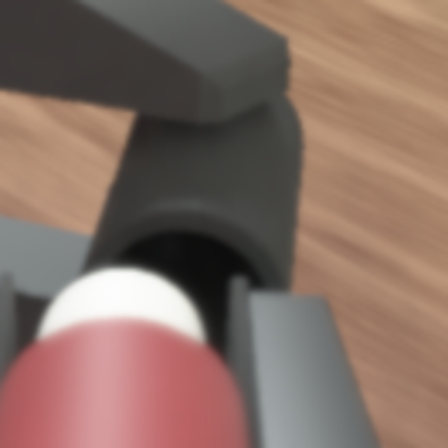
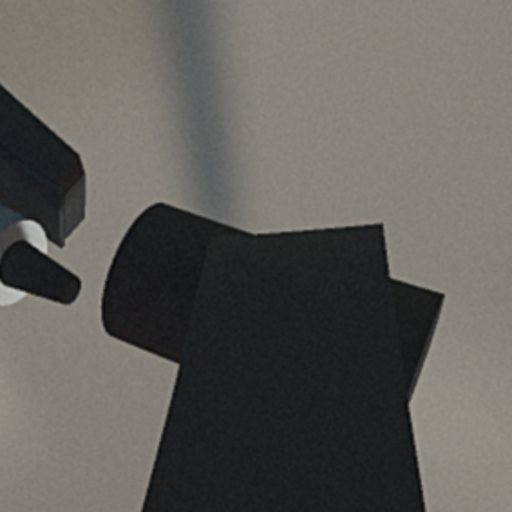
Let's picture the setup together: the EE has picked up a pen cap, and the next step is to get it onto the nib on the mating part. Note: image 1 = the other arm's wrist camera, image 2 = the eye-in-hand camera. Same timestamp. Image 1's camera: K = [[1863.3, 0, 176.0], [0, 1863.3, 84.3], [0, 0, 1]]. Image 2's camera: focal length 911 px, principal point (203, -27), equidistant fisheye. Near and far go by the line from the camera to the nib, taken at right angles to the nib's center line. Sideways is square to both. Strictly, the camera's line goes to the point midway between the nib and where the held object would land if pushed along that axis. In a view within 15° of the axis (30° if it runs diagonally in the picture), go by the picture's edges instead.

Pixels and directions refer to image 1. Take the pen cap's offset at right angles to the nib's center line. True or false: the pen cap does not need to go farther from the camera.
True
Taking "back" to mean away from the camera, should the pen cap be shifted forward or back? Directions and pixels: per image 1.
forward
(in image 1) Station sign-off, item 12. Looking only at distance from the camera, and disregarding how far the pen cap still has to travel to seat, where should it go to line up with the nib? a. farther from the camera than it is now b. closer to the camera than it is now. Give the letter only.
b
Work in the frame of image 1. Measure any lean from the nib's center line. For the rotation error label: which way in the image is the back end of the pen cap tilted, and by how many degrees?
Right, 7°
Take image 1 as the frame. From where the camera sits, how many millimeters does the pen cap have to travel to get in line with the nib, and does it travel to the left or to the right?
4 mm, to the left
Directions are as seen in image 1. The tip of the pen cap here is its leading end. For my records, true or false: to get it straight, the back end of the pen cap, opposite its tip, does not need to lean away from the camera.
False
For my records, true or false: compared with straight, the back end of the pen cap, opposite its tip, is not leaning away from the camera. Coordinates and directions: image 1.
True
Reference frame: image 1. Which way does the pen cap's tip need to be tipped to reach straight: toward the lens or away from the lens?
Toward the lens, by 8°.
